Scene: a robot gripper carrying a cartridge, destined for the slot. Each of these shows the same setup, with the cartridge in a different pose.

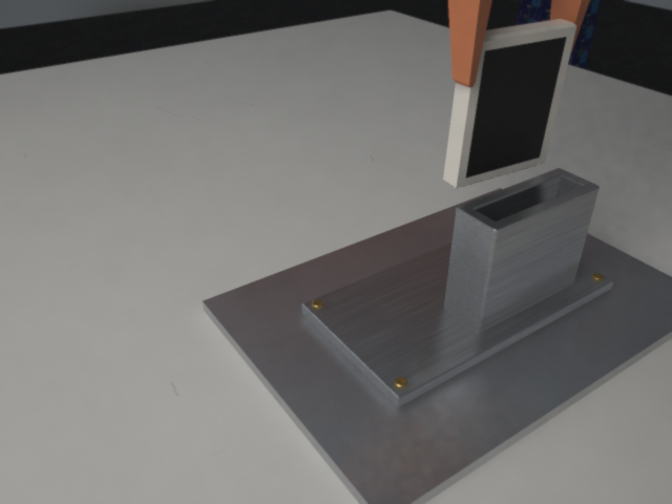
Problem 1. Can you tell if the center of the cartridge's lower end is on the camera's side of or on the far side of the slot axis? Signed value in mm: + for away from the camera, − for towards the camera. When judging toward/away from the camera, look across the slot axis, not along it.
15.1

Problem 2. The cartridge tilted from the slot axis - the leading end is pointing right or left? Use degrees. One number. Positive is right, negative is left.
-1

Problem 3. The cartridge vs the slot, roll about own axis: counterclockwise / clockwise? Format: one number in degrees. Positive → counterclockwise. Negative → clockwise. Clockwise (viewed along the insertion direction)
-5

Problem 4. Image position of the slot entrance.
(530, 196)

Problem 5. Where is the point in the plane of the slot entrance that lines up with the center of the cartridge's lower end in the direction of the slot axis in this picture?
(494, 175)

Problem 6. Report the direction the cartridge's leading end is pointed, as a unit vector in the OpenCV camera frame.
[-0.02, 0.82, 0.57]

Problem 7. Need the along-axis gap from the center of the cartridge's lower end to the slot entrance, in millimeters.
1.4 mm

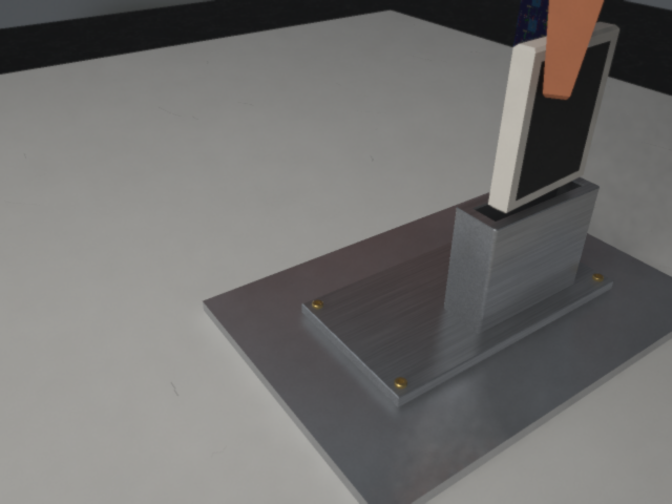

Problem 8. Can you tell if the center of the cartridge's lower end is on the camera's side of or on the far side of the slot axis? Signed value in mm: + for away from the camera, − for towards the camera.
-4.6

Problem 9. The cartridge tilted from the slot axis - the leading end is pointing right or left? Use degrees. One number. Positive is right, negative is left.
0

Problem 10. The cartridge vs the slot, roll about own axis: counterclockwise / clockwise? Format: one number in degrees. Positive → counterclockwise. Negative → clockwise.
4

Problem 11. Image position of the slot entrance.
(530, 196)

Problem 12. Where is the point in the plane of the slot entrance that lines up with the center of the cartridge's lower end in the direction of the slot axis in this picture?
(535, 201)

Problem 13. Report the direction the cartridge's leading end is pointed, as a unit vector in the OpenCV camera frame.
[0.00, 0.83, 0.56]

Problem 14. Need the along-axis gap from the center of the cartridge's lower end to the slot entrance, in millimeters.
5.0 mm

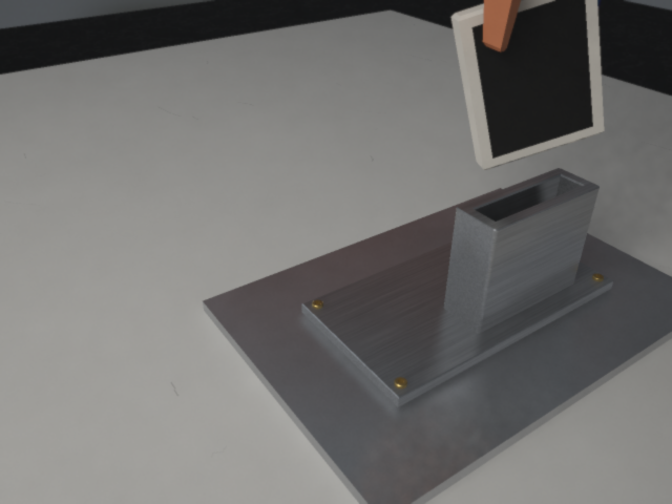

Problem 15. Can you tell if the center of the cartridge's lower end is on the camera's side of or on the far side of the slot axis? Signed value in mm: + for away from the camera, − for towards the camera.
8.7

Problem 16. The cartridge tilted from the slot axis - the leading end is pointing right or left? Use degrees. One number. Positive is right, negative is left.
15

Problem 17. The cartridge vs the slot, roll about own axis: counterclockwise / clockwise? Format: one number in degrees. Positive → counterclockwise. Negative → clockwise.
-26

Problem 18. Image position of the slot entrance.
(530, 196)

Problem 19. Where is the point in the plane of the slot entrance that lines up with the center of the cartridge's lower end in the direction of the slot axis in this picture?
(531, 187)

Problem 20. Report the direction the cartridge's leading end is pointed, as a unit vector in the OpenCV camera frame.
[0.27, 0.81, 0.52]

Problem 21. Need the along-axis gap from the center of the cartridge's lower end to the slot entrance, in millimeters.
18.5 mm

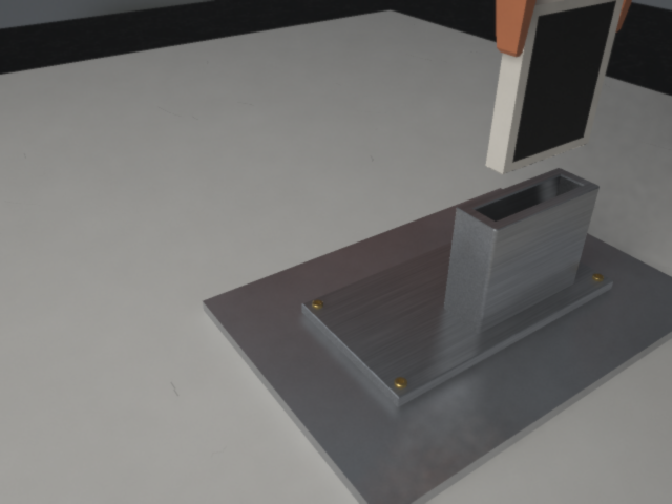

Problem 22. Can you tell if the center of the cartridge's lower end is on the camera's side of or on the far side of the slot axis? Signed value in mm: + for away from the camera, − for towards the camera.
0.0

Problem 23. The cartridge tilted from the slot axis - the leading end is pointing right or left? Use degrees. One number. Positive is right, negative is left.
0

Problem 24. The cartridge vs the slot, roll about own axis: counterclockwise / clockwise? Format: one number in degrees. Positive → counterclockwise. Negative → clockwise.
0

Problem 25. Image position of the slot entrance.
(530, 196)

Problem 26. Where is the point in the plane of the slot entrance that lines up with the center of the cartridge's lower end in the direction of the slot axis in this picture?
(530, 196)

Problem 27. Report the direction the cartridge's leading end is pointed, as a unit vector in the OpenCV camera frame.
[0.00, 0.83, 0.56]

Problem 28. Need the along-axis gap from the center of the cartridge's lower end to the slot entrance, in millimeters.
18.9 mm
